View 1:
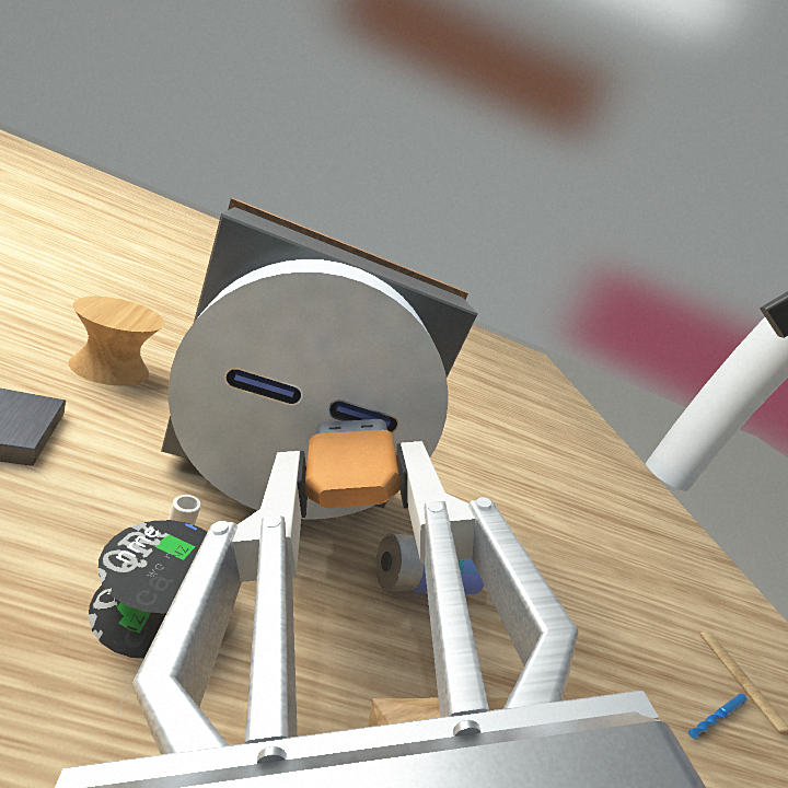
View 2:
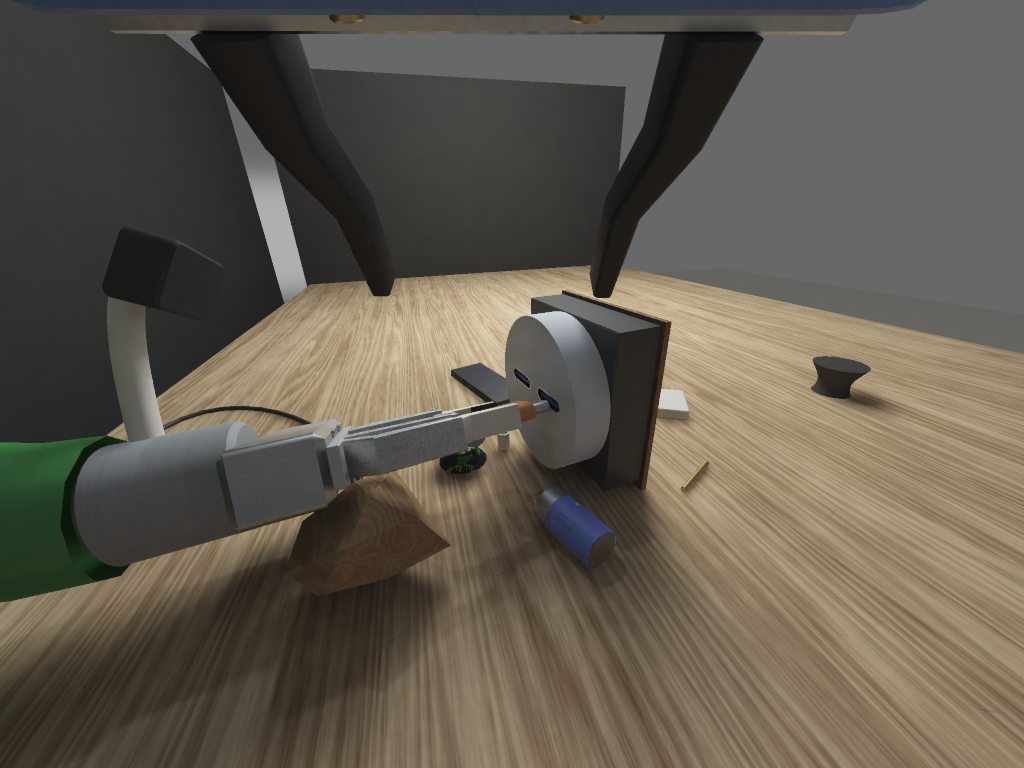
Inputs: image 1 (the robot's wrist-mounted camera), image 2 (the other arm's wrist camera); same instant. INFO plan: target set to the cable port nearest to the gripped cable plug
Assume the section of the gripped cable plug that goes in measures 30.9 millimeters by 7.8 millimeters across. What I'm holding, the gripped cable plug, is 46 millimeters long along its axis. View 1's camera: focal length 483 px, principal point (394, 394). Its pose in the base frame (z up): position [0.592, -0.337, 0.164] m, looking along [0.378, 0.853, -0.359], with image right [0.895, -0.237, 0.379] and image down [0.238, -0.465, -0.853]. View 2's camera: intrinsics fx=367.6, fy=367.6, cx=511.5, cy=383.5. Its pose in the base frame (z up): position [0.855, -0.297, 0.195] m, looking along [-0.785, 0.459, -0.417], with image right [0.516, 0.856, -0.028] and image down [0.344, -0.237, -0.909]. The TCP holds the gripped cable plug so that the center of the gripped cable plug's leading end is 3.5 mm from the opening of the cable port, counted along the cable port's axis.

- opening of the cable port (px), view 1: (363, 417)
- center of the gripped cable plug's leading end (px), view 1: (351, 427)
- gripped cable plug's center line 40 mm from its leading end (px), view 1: (353, 486)
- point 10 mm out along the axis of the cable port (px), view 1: (365, 428)
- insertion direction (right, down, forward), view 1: [-0.12, -0.43, 0.90]
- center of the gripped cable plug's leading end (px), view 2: (540, 404)
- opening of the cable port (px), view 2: (547, 400)
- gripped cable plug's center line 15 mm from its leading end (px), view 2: (522, 410)
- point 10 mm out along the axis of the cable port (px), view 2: (535, 402)
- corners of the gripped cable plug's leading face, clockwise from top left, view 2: (531, 399), (548, 400), (551, 410), (534, 408)
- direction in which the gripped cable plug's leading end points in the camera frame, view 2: [0.92, -0.24, 0.32]
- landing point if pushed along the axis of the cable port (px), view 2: (545, 403)
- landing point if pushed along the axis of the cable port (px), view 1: (351, 424)
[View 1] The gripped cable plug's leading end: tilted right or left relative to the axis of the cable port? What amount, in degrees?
right, 1.5°
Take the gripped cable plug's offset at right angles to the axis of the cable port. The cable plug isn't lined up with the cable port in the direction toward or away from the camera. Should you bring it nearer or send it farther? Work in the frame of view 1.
Nearer
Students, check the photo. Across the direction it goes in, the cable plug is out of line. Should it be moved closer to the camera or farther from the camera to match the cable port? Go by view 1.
Closer
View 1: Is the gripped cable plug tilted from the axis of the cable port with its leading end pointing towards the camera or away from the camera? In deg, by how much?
towards, 2.8°
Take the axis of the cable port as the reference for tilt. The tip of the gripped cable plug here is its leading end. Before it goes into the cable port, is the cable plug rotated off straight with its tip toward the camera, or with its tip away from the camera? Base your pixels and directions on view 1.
It's rotated with its tip toward the camera.
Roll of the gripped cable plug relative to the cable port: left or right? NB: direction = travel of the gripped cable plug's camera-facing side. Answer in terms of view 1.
left
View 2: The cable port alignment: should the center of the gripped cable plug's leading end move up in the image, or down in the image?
up
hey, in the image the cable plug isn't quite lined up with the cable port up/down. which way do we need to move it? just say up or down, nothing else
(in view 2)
up
